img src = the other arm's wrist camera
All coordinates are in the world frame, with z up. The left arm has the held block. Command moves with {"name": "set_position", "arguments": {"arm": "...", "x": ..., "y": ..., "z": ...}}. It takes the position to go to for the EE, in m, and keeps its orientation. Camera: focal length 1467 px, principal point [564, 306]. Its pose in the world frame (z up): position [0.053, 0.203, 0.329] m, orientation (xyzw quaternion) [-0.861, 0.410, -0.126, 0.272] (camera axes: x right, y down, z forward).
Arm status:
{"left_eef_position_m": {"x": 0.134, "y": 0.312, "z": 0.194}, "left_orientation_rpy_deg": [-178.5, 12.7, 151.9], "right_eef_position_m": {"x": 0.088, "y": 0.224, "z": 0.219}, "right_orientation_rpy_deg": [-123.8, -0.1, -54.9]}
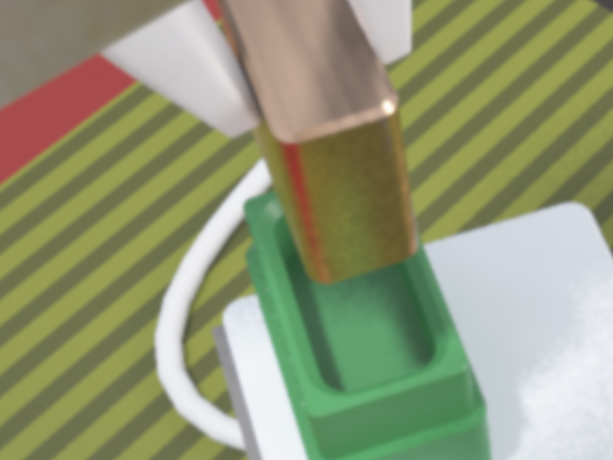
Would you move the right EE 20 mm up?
{"name": "set_position", "arguments": {"arm": "right", "x": 0.088, "y": 0.224, "z": 0.239}}

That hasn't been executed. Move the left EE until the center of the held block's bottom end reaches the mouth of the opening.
{"name": "set_position", "arguments": {"arm": "left", "x": 0.135, "y": 0.314, "z": 0.168}}
